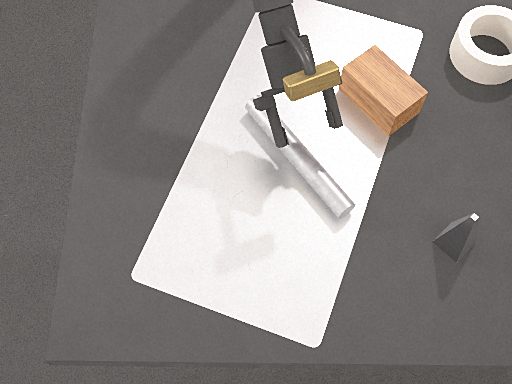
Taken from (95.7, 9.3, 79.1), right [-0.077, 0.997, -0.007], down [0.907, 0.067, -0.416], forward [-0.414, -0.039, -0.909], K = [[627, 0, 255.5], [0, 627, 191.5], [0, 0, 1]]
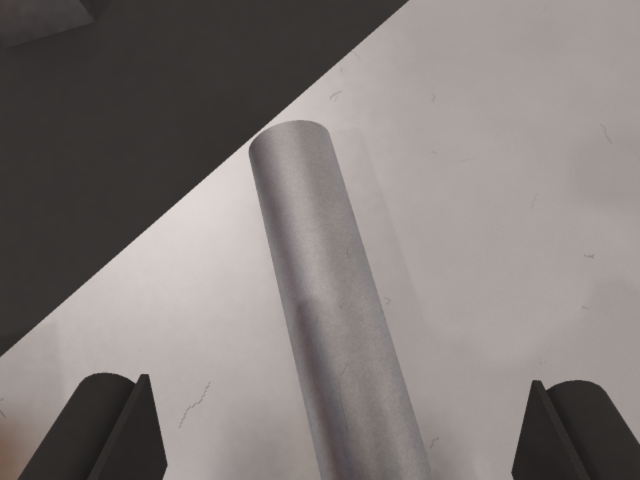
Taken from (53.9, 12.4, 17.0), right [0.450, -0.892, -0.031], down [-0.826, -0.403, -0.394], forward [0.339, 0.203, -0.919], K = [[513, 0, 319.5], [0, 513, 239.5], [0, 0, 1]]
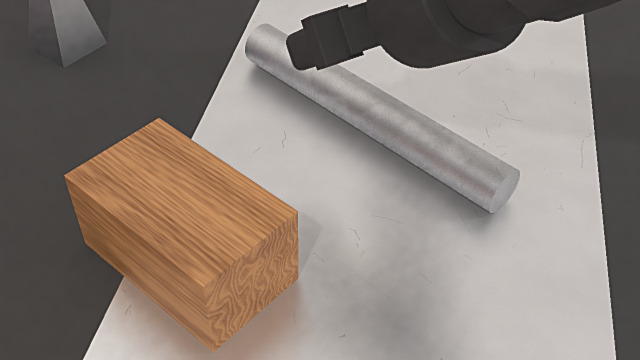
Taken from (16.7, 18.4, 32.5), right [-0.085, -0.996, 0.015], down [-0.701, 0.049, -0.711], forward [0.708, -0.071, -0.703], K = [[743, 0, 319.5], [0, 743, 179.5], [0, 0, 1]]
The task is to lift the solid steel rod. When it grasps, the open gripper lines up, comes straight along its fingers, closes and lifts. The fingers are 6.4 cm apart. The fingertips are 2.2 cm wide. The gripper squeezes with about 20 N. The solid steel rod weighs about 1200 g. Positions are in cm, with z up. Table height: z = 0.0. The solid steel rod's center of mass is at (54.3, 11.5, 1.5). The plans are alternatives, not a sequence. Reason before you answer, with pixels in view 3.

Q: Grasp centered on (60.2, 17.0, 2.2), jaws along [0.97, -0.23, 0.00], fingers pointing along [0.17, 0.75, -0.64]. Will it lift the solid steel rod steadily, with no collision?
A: Open fingertips: (272, 77) and (288, 25)
Their height above the table: 2.2 cm
Way in: clear.
The fingers overlap it by 2.4 cm from their tips.
They meet a corner or a slope.
That's too steep for friction to hold.
Answer: No

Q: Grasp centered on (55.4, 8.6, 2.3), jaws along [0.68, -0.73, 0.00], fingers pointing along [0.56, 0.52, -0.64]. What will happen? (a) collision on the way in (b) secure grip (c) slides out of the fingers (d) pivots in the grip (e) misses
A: Open fingertips: (380, 109) and (439, 66)
Their height above the table: 2.3 cm
Way in: a finger hits the solid steel rod at (412, 119).
Answer: a
